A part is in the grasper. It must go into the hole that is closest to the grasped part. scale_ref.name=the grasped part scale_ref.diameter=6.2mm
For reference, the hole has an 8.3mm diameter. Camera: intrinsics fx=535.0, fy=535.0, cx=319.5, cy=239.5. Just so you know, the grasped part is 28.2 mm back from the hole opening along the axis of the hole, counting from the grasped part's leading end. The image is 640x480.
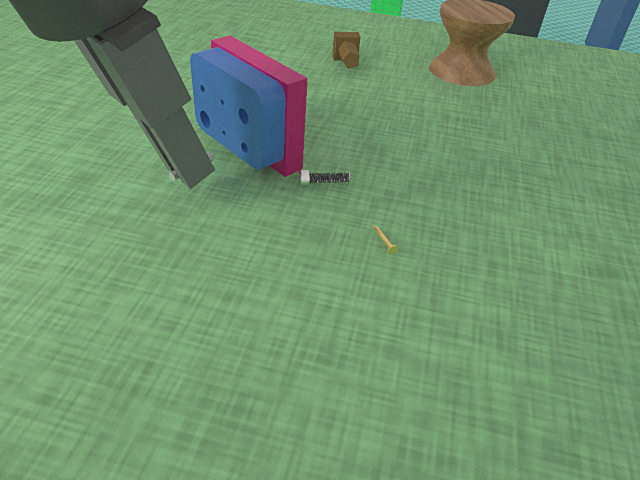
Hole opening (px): (244, 147)
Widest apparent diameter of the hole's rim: 11 px
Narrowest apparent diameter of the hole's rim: 6 px
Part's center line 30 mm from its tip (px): (177, 173)
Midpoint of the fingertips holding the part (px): (191, 169)
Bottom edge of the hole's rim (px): (246, 153)
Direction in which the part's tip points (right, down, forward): [0.63, -0.48, 0.60]
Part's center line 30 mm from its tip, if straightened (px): (173, 171)
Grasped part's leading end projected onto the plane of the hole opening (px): (243, 144)

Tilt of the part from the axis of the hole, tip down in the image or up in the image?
Up

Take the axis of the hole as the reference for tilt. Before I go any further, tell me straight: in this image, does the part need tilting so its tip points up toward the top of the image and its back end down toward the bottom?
No

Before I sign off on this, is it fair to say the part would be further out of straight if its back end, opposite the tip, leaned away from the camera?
No

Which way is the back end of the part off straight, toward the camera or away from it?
Toward the camera, by 6°.
